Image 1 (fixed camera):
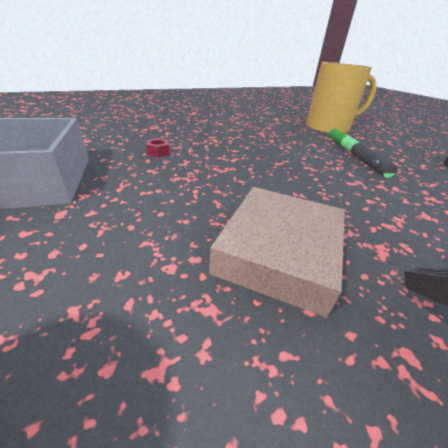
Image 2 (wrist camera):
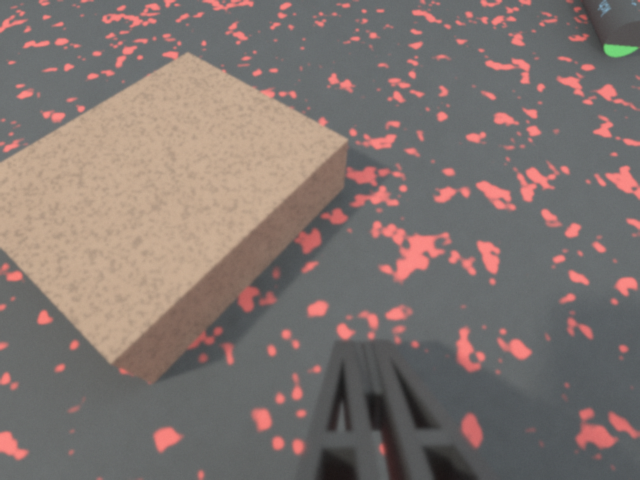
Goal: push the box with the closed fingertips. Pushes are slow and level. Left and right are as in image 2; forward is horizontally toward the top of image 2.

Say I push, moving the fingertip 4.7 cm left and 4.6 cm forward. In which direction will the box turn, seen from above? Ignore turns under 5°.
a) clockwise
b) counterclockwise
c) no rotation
c
